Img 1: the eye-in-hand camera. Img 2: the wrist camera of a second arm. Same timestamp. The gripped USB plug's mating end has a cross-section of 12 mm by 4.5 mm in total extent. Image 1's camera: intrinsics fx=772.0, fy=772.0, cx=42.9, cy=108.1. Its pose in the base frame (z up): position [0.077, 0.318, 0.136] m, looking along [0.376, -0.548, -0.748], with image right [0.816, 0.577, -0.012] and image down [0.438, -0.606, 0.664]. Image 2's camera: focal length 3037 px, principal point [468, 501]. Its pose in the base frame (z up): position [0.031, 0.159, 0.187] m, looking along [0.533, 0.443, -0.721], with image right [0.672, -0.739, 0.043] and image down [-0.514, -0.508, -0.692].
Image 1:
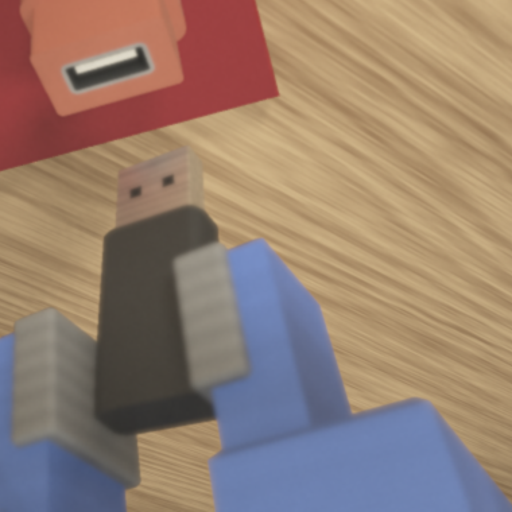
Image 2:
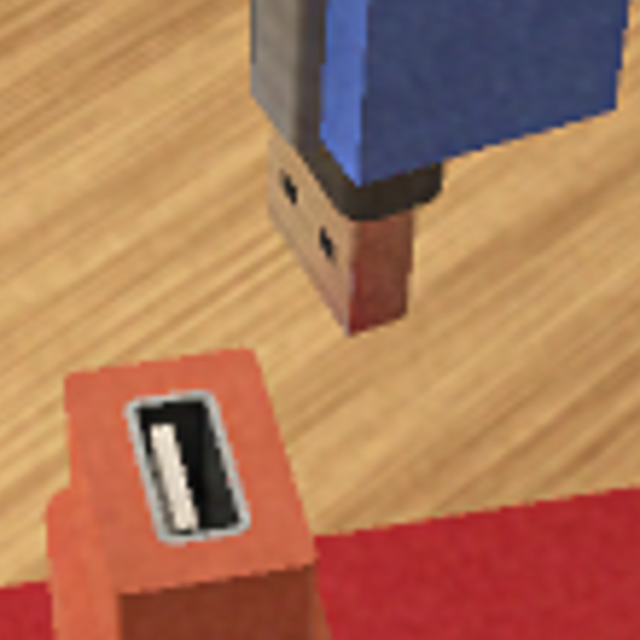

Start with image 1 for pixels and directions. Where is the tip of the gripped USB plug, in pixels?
[159, 166]
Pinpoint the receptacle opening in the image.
[107, 69]
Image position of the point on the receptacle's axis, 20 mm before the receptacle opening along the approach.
[115, 161]
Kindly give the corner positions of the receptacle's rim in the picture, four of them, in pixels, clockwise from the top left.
[64, 68], [141, 45], [150, 69], [75, 91]
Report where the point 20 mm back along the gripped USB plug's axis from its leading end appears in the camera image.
[159, 279]
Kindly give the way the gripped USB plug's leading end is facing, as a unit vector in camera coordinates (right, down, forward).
[0.11, -0.69, 0.71]
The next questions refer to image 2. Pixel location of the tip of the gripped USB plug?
[336, 266]
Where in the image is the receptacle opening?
[186, 465]
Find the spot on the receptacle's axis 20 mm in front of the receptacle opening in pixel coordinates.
[179, 238]
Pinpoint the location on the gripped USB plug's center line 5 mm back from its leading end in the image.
[339, 213]
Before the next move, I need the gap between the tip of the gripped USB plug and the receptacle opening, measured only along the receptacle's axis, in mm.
12.3
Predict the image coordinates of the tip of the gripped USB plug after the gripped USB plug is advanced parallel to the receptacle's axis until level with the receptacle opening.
[334, 401]
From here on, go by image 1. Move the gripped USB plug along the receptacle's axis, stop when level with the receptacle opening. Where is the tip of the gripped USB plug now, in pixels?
[152, 111]
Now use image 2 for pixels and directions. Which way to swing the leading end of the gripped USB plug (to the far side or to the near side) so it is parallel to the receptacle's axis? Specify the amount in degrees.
5.9° to the near side
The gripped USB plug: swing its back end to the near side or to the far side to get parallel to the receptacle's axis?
Far side
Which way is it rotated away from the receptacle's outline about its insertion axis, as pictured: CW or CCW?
CCW
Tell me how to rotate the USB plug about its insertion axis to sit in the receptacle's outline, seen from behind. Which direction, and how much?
Clockwise, 14.0 degrees
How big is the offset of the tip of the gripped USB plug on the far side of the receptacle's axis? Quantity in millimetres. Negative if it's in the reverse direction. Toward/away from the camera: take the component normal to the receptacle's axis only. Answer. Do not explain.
6.0
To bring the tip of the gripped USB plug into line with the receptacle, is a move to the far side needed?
No
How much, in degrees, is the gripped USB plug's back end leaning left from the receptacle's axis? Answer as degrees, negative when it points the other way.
-1.6
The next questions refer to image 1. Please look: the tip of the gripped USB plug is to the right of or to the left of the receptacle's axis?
Right
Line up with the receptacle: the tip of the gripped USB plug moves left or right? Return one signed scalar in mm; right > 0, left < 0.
-6.2
